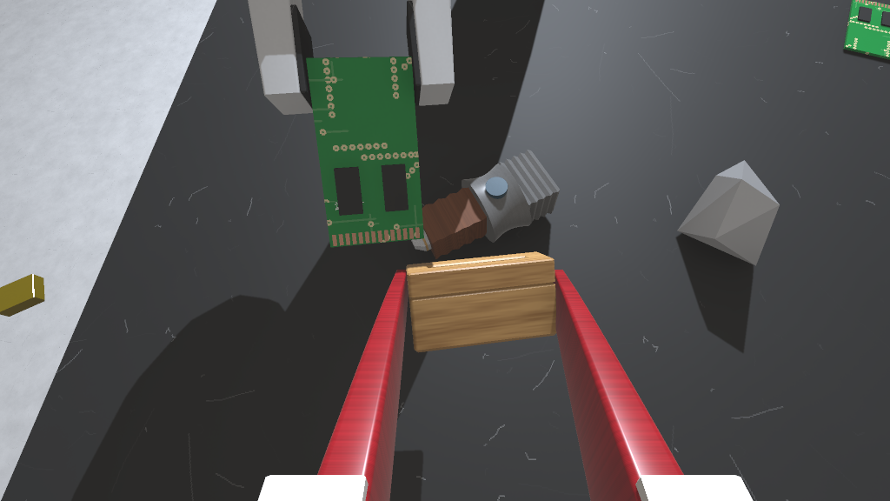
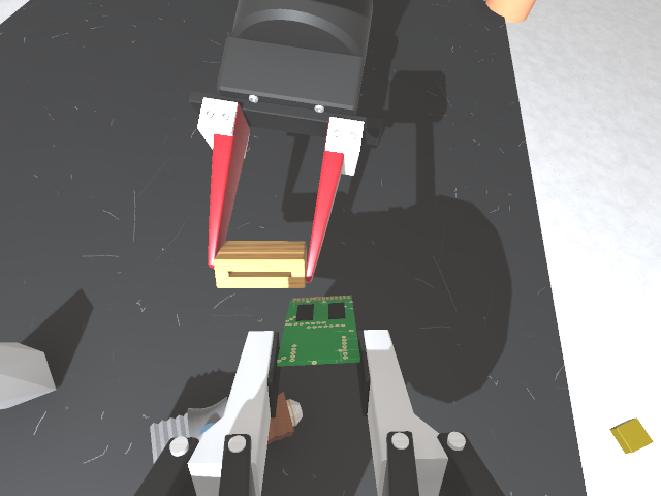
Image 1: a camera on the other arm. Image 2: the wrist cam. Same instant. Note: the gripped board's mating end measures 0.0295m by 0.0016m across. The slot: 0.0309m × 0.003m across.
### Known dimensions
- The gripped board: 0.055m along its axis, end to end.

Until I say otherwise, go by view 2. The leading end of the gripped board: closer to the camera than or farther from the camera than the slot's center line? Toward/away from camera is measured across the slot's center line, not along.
farther
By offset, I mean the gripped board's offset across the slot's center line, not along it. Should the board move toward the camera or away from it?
toward
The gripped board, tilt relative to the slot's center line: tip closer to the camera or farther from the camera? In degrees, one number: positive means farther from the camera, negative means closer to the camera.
7
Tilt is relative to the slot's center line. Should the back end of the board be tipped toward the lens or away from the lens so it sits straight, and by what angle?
Away from the lens, 7°
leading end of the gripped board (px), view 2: [321, 298]
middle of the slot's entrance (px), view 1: [477, 261]
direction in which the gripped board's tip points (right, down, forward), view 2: [-0.01, -0.29, 0.96]
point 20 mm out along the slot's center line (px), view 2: [253, 295]
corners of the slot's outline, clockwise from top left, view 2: [228, 271], [291, 271], [291, 277], [228, 277]
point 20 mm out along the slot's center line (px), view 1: [472, 197]
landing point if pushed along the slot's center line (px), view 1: [380, 266]
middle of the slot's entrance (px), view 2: [259, 274]
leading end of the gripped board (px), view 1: [378, 242]
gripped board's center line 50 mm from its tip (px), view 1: [361, 75]
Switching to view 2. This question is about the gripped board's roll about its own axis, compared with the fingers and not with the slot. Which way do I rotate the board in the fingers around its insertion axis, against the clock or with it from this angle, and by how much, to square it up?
With the clock, 3°
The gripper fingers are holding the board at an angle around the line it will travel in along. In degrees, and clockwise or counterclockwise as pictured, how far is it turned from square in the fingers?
3 degrees, counterclockwise
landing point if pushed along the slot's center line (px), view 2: [321, 289]
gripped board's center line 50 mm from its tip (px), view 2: [318, 355]
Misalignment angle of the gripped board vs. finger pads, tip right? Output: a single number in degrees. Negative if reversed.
1
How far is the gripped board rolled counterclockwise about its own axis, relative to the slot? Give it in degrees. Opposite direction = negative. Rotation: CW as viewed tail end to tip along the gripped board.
4
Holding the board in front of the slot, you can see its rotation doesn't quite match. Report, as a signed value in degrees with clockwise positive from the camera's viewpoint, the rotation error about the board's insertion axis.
-4 degrees
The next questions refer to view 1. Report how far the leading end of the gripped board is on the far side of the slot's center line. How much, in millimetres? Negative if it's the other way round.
7.1
